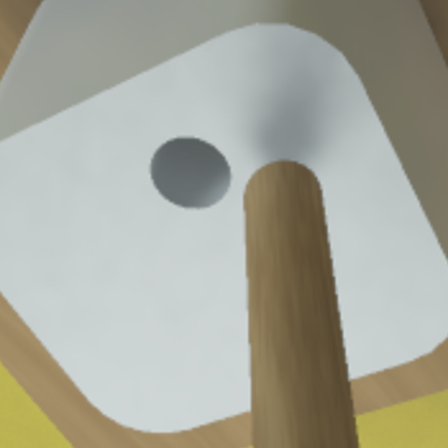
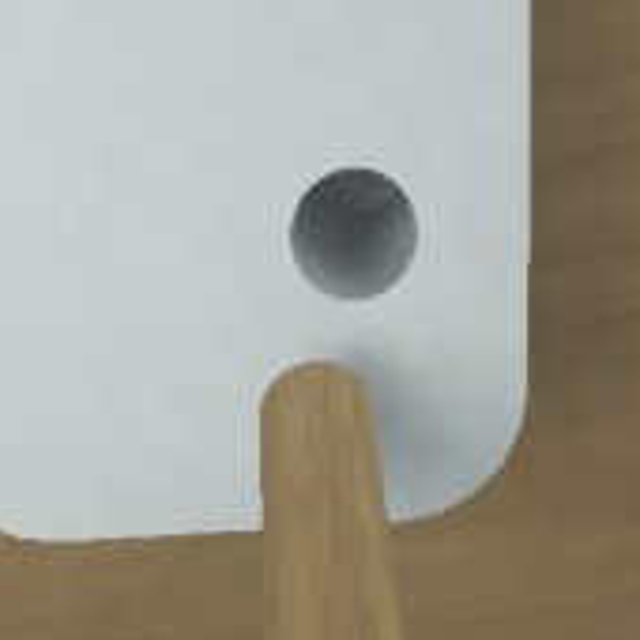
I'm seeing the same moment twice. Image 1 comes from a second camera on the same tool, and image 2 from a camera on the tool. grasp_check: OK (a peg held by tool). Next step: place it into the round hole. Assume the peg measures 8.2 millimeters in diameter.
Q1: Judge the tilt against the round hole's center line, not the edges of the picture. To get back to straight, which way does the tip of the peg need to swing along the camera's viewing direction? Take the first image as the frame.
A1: Toward the camera

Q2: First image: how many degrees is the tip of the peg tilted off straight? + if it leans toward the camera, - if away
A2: -9°

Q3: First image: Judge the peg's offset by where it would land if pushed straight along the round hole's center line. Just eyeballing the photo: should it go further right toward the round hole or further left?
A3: It should go further left.

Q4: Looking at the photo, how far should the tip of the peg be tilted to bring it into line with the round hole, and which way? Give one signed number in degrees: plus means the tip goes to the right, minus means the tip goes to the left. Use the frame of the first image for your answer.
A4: 7°

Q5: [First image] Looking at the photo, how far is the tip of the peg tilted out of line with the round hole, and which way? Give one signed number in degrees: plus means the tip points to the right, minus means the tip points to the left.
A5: -7°

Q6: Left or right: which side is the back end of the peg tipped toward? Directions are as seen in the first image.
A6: Right

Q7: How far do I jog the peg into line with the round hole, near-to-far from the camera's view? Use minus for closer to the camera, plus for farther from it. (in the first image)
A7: +4.5 mm

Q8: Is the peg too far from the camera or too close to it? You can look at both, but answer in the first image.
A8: Too close to the camera, by 4.5 mm.
